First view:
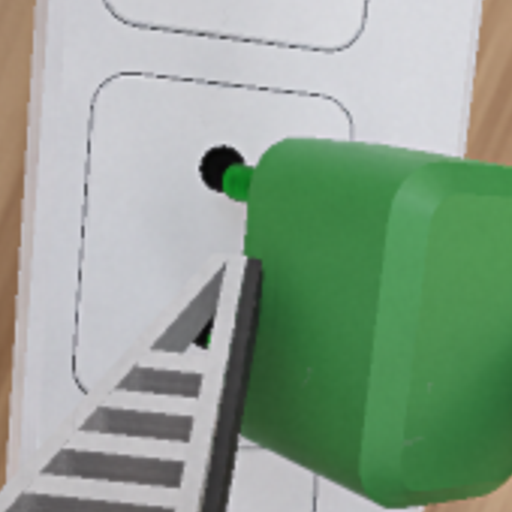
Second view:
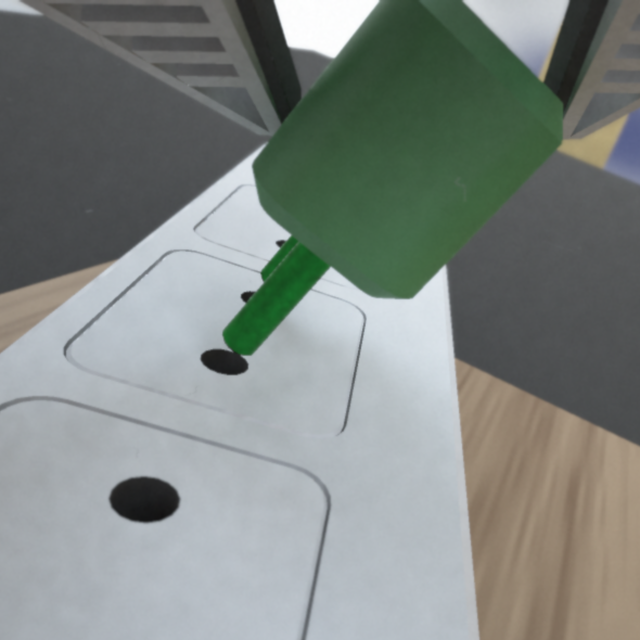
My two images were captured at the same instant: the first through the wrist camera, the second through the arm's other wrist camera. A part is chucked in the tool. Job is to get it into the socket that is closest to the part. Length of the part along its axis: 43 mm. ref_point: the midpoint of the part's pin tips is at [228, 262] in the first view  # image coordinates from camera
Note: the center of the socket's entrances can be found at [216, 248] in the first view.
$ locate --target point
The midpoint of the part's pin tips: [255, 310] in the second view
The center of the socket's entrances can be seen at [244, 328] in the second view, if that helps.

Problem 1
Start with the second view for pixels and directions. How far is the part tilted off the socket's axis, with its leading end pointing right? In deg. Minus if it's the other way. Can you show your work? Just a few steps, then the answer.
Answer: Leading end at [255, 310]
30 mm back along its center line: [410, 132]
If it were straight, that would be at [322, 77]
The difference has a component of 99.4 px right
At about 9.05 px/mm, that's 99.4 / 9.05 = 11.0 mm
Its tail end leans asin(11.0 / 30) = 22° that way, so its leading end points left
=> -22
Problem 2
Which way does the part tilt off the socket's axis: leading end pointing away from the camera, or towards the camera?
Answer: away
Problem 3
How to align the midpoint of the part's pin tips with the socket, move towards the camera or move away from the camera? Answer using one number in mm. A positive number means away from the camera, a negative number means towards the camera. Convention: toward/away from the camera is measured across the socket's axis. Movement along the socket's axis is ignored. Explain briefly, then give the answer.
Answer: The second view: leading end at [255, 310], socket at [244, 328]
The first view: leading end at [228, 262], socket at [216, 248]
Let g be the gap along the axis, d the offset away from the second view's camera, and s the offset to the right in the second view
s ≈ 0.8 mm
In the second view it looks 2.5 mm out along the axis: 0.88 g + 0.47 d = 2.5
In the first view it looks 0.5 mm across the axis (down is positive): -0.79 d - 0.62 s = 0.5
Solving: g = 3.5 mm, d = -1.3 mm
=> 1.3
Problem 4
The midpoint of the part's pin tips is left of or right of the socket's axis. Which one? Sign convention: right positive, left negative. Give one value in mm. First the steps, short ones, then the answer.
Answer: Leading end at [255, 310], socket at [244, 328]
Gap along the axis ≈ 3.5 mm
Pushed straight in, it lands at [249, 333]
Its miss has a component of 6.2 px right
Scale that way ≈ 7.92 px/mm
Offset = 6.2 / 7.92 = 0.8 mm
=> 0.8
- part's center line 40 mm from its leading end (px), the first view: [456, 336]
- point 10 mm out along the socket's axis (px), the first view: [232, 260]
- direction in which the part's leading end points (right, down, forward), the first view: [-0.65, -0.21, 0.73]
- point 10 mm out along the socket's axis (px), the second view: [263, 260]
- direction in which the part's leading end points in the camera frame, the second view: [-0.67, 0.67, 0.32]
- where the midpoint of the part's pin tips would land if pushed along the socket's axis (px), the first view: [222, 258]
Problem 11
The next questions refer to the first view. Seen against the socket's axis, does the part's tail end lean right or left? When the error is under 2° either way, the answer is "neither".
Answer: right
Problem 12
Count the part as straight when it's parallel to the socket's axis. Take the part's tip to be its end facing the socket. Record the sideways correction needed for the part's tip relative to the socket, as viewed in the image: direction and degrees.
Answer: Right, 21°
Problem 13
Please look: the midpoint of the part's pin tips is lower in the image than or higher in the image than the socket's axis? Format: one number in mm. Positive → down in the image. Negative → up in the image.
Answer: 1.2
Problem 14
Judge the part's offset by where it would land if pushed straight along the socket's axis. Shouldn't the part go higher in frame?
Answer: Yes
